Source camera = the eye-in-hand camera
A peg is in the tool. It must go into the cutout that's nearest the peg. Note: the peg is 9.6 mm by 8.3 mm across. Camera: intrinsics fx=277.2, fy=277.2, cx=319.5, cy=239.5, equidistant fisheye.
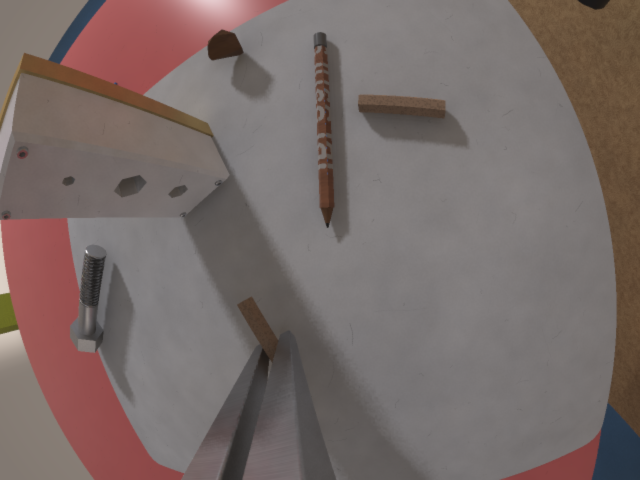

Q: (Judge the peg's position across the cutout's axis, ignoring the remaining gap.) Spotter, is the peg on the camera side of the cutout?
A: No
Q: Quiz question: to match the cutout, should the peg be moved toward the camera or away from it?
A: Toward it
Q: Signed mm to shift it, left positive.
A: 6 mm
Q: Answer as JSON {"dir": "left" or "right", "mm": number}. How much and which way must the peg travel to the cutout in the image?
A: {"dir": "left", "mm": 6}
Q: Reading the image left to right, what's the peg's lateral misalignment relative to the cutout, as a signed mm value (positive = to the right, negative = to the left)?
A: +6 mm
